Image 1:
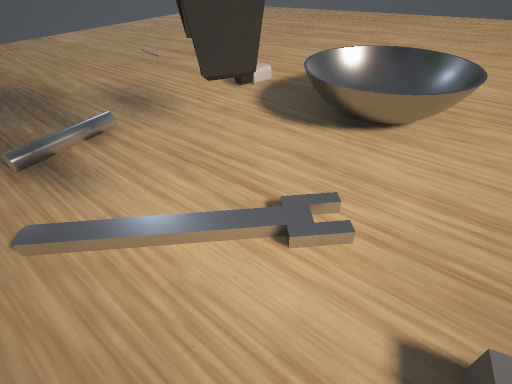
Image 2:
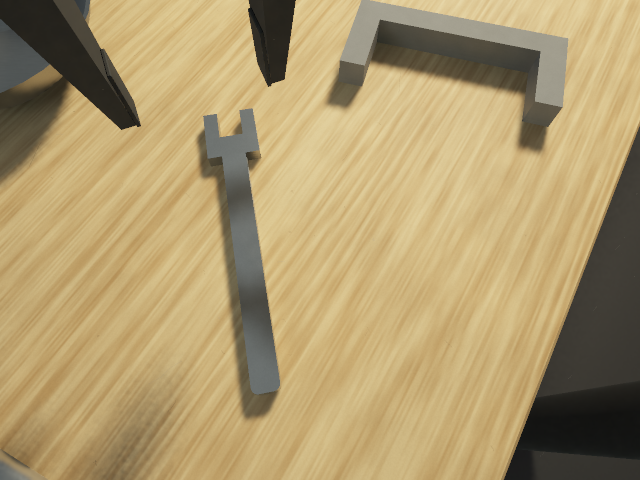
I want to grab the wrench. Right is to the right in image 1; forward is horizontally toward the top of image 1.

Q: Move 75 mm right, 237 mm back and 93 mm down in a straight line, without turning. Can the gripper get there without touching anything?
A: No
